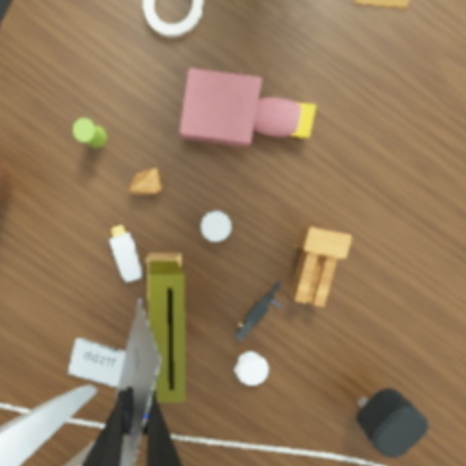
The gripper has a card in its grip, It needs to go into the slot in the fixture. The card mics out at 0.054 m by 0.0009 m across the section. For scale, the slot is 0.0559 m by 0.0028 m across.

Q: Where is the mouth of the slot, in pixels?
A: (170,340)
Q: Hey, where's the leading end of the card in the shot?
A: (127,347)
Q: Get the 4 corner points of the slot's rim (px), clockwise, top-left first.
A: (167,288), (172,287), (174,390), (168,390)
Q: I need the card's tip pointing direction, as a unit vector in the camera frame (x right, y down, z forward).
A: [-0.11, -0.25, 0.96]
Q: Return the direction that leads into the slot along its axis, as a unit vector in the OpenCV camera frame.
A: [-0.01, -0.22, 0.98]
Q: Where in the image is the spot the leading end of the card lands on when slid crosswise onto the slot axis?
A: (171,342)
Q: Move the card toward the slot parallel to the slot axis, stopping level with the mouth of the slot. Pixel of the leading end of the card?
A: (127,345)
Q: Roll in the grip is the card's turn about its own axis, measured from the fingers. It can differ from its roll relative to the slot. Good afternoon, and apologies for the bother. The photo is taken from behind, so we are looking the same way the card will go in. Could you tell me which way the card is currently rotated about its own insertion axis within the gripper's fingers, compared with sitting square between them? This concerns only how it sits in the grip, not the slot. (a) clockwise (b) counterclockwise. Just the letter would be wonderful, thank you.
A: a
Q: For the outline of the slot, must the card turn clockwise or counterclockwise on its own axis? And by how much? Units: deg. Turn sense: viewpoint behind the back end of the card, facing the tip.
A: Counterclockwise, 15°
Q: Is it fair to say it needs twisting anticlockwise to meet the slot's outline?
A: Yes
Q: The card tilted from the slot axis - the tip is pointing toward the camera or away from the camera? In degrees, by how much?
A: Toward, 2°
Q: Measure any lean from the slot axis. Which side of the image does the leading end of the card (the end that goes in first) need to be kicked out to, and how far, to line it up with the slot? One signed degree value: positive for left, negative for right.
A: -6°
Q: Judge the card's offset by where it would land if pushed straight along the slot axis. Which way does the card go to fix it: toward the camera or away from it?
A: Toward the camera, 2.9 mm.
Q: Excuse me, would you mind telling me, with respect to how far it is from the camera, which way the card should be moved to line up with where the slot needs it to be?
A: Nearer the camera
